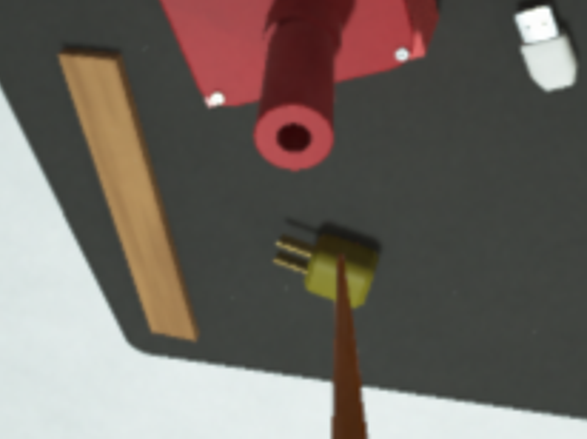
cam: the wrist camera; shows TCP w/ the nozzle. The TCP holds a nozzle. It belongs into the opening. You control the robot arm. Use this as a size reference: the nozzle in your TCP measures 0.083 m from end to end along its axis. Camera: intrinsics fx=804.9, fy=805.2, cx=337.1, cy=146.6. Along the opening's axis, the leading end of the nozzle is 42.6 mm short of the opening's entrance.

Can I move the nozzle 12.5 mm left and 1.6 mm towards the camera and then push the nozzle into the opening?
Not yet. Swing the nozzle's tail end 3° left and 9° towards the camera, pivoting on its tip. Then make that move, and push it straight in.
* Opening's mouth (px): (293, 138)
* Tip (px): (340, 256)
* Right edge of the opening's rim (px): (311, 138)
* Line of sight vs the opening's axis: 35°
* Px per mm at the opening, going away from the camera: 3.1
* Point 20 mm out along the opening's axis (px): (289, 185)
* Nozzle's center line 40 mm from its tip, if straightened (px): (340, 409)
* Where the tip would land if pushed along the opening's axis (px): (340, 145)
